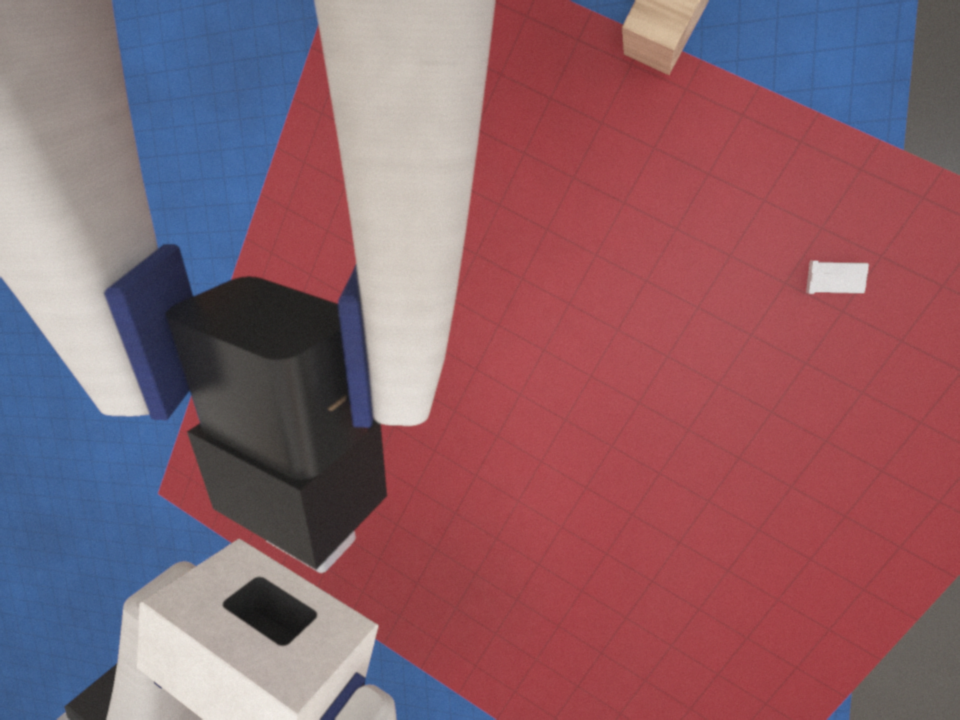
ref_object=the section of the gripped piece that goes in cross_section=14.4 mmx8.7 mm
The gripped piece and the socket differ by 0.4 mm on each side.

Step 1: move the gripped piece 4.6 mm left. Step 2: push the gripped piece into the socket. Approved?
No. Swing the gripped piece's rear end 14.4° right and 9.9° to the far side, pivoting on its tip. Turn it 2.9° counterclockwise, as seen from its rear end. Then make that move, and guide it straight in.

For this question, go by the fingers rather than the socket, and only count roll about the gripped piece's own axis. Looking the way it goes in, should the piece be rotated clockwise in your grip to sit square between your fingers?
No

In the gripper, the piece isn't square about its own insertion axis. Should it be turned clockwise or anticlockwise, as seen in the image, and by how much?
anticlockwise, 28.7°

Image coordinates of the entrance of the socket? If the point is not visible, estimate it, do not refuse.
(270,609)

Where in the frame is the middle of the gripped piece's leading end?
(309,539)

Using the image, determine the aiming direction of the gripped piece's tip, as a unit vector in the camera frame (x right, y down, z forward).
[-0.03, 0.83, 0.55]

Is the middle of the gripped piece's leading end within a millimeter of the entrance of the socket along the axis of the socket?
no

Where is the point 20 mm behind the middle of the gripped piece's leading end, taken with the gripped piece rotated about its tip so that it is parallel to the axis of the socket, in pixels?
(326,440)

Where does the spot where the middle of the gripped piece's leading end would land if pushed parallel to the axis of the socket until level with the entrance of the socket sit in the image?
(296,611)
